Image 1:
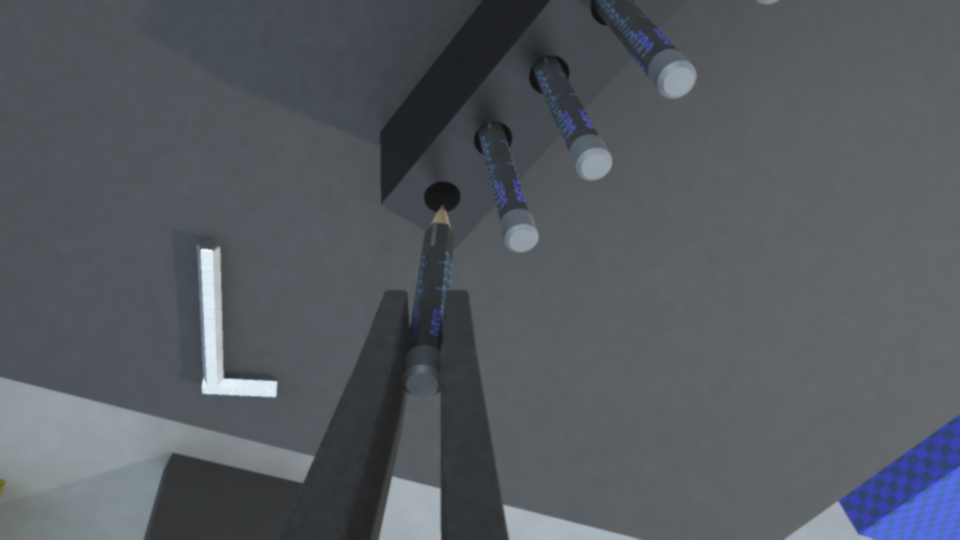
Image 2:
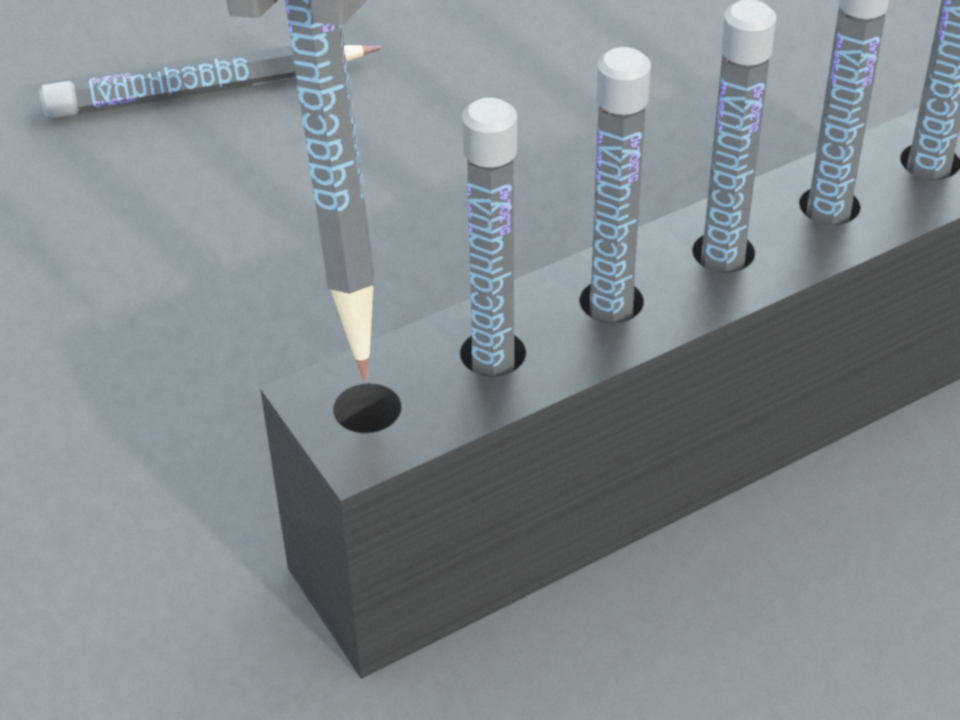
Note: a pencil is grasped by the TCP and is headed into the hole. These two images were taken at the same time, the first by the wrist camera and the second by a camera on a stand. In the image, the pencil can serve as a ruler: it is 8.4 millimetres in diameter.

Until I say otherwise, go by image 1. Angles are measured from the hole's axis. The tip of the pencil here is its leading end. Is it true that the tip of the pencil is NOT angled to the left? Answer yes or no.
yes
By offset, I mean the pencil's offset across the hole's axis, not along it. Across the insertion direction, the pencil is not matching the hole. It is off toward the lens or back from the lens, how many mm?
Toward the lens, 0.7 mm.
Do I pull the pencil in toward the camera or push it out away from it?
Push it out away from the camera, 0.7 mm.
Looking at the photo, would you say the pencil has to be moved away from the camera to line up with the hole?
Yes
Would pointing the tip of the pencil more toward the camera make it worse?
No
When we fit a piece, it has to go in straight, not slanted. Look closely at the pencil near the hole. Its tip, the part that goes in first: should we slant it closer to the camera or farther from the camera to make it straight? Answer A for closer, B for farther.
A
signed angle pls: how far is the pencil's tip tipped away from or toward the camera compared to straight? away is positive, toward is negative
+9.3°
